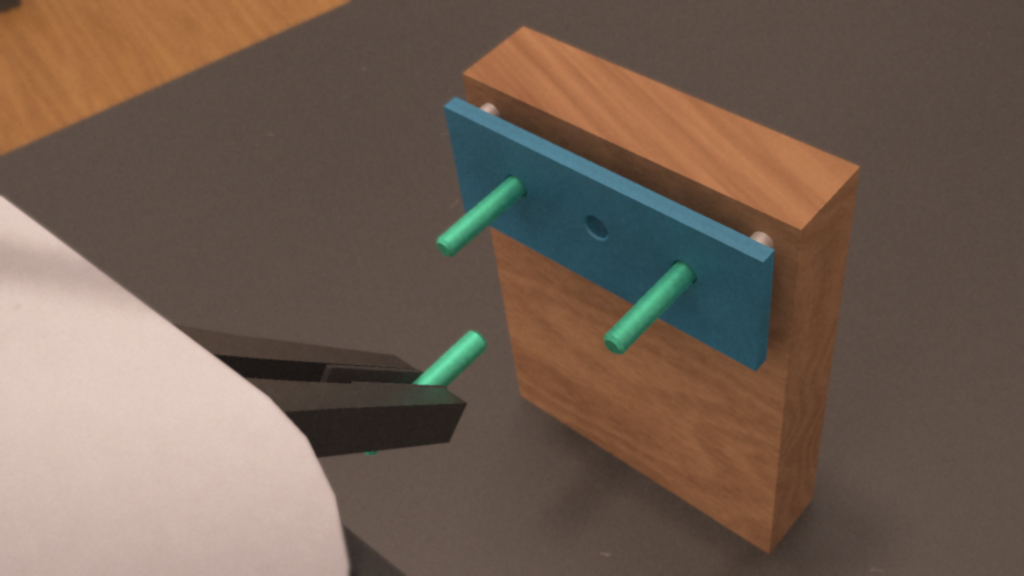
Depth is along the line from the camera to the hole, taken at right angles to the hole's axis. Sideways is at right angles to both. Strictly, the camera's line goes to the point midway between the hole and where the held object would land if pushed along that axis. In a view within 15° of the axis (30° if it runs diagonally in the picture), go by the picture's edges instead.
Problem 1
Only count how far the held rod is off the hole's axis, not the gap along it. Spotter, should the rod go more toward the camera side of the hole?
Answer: Yes
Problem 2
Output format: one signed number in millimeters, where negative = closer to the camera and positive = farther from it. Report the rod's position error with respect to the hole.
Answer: 2.4
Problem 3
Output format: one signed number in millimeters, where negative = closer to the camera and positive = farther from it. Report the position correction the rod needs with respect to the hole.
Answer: -2.4
